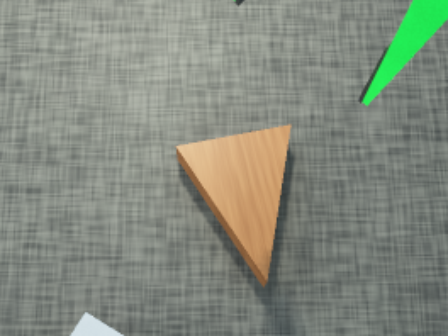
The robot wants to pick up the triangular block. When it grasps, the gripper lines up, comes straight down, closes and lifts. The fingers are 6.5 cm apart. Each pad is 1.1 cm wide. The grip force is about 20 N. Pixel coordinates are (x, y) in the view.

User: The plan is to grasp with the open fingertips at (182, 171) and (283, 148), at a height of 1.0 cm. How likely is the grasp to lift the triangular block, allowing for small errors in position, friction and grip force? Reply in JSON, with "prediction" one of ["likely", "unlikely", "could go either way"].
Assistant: {"prediction": "unlikely"}
